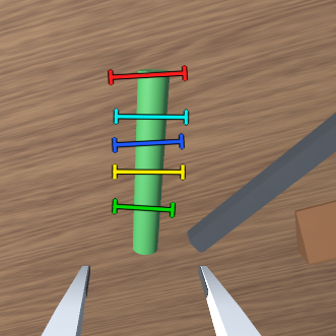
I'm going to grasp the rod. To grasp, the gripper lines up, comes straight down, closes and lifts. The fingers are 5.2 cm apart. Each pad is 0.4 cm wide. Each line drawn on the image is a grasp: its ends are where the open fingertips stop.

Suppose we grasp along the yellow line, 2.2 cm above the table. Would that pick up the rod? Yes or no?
No
